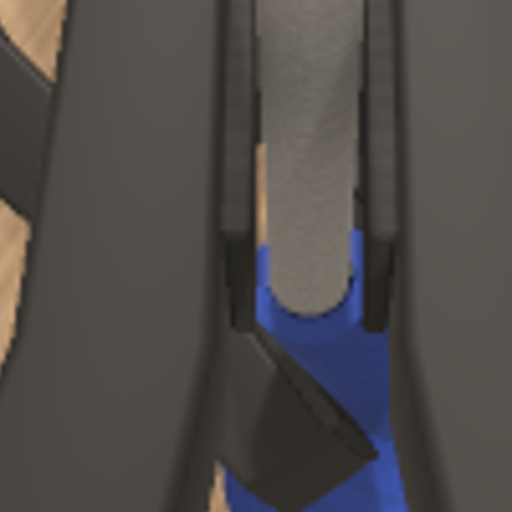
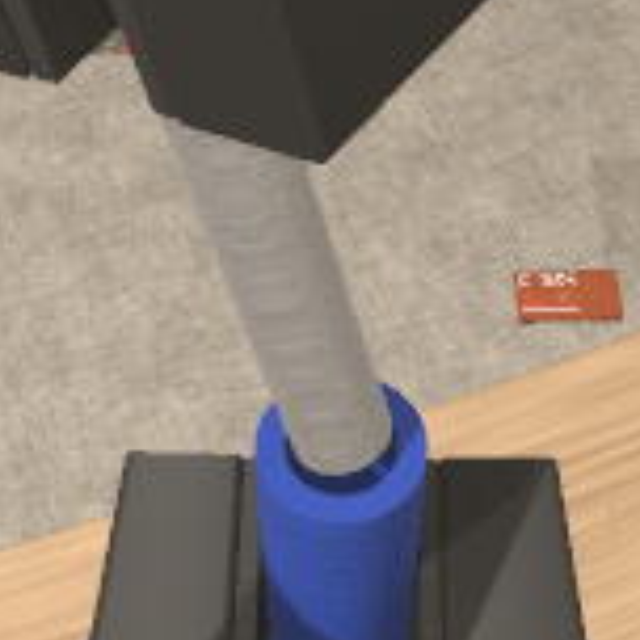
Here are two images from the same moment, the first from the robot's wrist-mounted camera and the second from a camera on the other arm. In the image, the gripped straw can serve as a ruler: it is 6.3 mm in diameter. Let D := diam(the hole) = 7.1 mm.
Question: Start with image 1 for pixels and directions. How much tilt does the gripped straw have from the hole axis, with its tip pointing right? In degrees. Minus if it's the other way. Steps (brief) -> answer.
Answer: Tip at (309, 278)
30 mm back along its center line: (309, 116)
If it were straight, that would be at (180, 123)
The difference has a component of 125.2 px right
At about 14.81 px/mm, that's 125.2 / 14.81 = 8.5 mm
Its back end leans asin(8.5 / 30) = 16° that way, so its tip points left
Answer: -16
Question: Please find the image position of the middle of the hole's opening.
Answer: (311, 279)
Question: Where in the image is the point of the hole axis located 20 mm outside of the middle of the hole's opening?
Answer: (231, 184)
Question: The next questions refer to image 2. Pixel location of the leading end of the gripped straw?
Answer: (342, 434)
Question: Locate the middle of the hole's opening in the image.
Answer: (341, 445)
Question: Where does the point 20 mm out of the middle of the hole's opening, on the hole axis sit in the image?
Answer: (344, 253)
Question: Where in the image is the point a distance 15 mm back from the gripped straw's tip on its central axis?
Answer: (280, 265)
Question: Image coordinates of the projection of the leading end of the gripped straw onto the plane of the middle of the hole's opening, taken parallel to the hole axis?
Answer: (342, 442)
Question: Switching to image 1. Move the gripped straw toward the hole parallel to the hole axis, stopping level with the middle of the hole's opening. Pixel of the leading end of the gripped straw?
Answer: (312, 282)
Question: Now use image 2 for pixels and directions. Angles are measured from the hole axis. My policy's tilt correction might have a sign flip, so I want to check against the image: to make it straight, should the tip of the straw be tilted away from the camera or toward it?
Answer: The tip should be tilted away from the camera.
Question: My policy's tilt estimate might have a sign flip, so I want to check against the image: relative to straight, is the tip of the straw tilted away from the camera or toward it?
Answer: The tip is tilted toward the camera.
